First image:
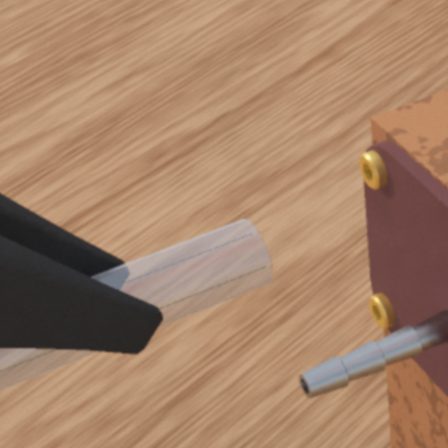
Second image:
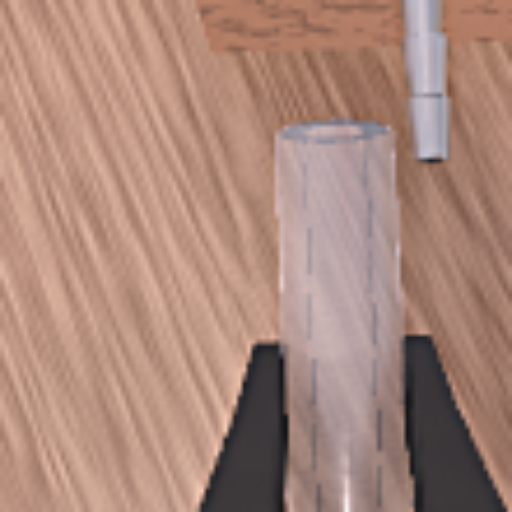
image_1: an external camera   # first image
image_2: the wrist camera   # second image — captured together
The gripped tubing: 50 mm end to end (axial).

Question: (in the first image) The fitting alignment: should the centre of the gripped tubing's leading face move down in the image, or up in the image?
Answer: Down
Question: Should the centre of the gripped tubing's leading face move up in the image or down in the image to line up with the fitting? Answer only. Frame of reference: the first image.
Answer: Down
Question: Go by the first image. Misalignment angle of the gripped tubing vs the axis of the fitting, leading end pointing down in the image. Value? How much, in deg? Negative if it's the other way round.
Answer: 0
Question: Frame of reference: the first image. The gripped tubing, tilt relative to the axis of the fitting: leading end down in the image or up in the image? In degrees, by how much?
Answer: 0°
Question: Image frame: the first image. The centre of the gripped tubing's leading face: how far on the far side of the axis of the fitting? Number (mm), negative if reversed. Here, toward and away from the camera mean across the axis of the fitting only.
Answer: -7
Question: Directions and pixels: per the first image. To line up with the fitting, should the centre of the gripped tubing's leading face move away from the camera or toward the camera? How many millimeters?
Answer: 7 mm away
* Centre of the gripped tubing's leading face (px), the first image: [257, 250]
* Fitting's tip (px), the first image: [304, 386]
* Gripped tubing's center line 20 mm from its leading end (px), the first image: [140, 296]
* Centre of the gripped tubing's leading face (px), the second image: [334, 131]
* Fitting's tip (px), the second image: [431, 160]
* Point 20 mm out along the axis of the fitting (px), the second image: [441, 348]
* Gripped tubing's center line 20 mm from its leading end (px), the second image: [343, 347]
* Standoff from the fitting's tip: 1 mm
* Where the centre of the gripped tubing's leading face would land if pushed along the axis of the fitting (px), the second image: [334, 120]
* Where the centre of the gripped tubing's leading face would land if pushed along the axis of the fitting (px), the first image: [263, 248]
